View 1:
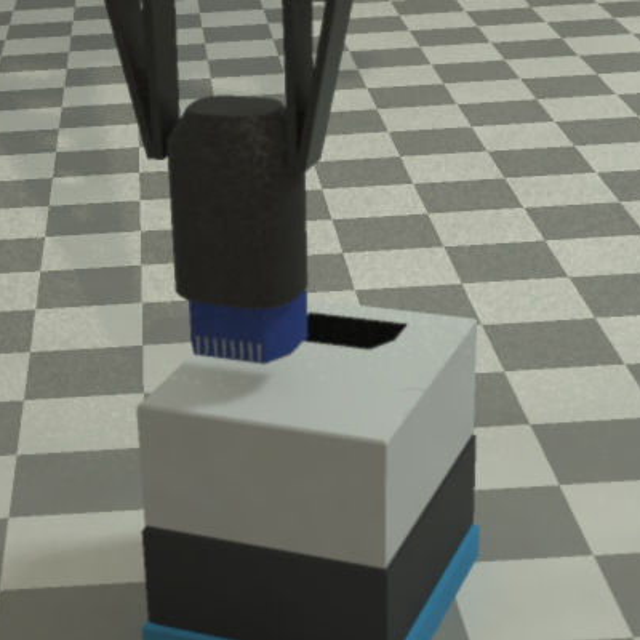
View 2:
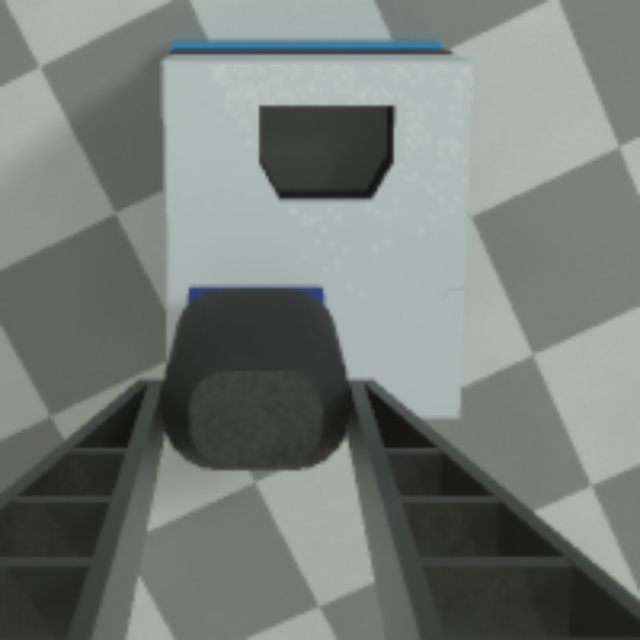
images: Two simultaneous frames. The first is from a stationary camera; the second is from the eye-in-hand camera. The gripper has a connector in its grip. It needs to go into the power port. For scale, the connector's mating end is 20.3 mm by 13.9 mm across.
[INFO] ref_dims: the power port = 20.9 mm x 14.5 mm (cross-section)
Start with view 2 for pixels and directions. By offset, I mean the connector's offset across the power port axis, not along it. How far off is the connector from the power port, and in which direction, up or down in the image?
26.5 mm down
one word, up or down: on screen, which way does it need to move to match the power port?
up
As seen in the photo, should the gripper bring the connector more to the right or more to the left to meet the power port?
It should bring it more to the right.
